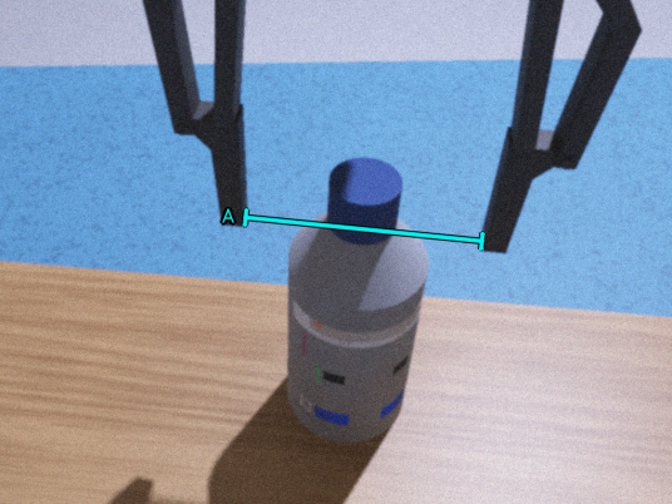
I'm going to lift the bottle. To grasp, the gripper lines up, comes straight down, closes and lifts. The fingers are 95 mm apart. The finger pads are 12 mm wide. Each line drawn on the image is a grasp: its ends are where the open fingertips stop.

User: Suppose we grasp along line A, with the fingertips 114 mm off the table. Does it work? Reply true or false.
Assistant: true
